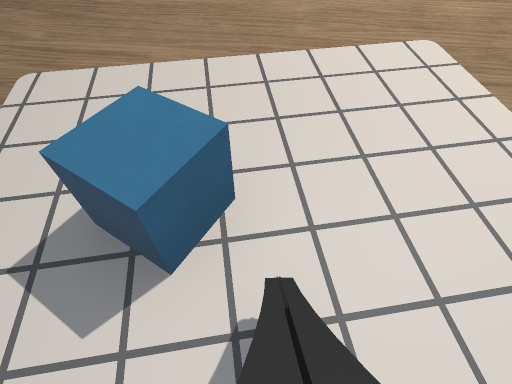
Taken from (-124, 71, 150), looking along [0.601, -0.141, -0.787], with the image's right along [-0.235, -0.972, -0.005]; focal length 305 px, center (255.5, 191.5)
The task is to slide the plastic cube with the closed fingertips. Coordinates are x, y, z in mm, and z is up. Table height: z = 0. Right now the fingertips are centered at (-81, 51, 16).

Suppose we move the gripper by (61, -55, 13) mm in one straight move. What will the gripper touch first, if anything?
Nothing
